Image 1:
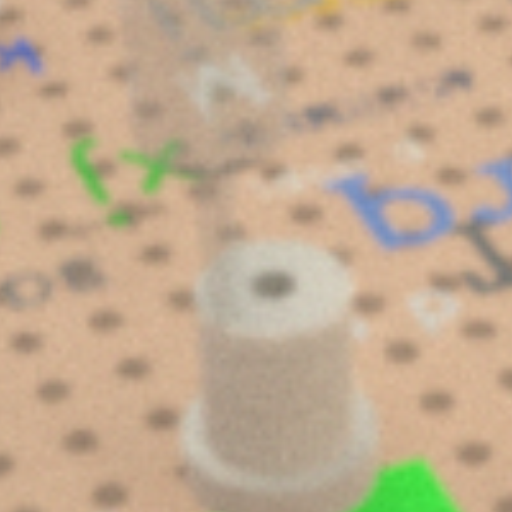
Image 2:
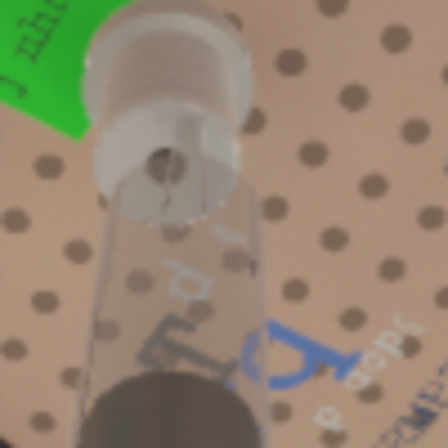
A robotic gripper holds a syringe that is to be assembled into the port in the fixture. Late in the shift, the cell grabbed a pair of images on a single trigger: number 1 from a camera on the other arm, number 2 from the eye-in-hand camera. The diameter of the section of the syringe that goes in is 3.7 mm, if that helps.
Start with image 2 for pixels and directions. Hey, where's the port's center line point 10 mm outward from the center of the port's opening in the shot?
[166, 220]
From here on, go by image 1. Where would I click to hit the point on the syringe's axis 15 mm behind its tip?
[212, 161]
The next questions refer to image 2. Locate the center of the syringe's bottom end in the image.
[189, 130]
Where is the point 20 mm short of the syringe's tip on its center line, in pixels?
[183, 230]
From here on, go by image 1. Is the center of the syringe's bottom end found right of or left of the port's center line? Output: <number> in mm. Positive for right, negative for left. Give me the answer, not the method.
-4.6
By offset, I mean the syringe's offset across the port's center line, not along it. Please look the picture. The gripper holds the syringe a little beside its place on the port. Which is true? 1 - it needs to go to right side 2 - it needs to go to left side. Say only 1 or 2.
1
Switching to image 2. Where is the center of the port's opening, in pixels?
[166, 166]
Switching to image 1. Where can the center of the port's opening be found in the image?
[272, 284]
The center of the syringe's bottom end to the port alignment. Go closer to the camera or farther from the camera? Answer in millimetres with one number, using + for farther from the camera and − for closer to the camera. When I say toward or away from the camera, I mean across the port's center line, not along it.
2.1
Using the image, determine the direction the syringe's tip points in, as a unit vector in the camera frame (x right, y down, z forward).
[0.04, 0.75, 0.66]
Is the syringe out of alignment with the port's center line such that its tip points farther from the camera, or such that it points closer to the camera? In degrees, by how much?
3° farther
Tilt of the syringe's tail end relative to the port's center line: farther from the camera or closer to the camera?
closer
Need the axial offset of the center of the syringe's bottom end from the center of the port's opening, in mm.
0.9
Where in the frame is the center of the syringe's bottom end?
[222, 293]
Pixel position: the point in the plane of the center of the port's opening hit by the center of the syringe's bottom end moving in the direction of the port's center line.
[222, 301]
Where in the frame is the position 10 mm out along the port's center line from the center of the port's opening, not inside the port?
[268, 194]
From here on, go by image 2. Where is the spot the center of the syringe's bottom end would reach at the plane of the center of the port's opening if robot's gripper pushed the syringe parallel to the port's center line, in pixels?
[189, 125]
